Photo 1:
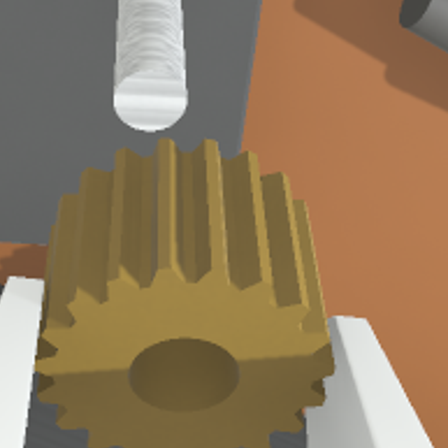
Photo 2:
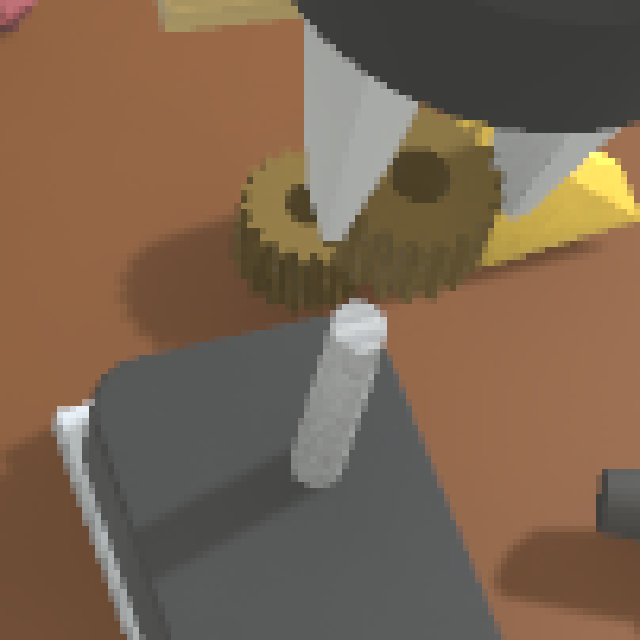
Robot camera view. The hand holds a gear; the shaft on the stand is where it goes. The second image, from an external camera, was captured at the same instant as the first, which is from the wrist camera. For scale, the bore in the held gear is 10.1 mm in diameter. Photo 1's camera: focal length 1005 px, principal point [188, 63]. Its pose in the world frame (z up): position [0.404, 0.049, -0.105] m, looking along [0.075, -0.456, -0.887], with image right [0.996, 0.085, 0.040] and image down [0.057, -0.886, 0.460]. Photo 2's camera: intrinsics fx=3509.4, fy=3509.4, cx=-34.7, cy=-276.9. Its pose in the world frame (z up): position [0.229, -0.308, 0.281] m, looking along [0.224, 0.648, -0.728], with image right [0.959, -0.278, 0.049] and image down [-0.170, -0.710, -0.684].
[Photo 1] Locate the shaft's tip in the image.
[150, 101]

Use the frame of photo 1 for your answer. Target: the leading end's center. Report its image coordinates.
[181, 240]

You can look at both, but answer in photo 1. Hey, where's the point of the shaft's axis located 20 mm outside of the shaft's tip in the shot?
[150, 200]

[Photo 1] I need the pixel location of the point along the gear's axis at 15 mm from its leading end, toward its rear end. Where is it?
[183, 353]

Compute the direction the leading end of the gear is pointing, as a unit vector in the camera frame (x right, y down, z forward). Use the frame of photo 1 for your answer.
[-0.02, -0.55, 0.83]

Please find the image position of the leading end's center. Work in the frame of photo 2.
[401, 229]

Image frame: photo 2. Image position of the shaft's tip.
[359, 326]

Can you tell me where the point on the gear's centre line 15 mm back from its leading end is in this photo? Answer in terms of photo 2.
[417, 183]

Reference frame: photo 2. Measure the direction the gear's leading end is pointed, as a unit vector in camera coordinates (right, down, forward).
[-0.07, 0.60, 0.80]

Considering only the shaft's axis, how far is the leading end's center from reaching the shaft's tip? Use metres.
0.0281 m

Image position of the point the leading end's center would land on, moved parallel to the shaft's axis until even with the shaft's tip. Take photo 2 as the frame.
[374, 314]

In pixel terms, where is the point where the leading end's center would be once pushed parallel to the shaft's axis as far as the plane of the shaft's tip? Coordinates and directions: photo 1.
[175, 93]

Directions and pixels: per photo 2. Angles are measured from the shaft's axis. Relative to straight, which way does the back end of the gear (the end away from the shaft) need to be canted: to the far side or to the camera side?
Far side

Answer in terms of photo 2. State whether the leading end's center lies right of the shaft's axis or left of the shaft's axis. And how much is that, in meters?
Right, 0.0017 m

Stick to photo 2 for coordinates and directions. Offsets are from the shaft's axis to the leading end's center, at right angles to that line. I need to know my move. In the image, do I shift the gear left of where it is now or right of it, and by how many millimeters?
Left of it, 1.7 mm

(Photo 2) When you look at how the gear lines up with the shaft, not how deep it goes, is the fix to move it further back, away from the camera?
No

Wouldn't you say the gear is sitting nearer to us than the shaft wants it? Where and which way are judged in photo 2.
No

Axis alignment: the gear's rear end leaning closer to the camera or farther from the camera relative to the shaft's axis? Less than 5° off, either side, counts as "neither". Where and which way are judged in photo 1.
neither

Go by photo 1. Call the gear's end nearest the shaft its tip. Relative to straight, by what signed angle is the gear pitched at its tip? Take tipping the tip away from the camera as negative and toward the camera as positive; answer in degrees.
+2°
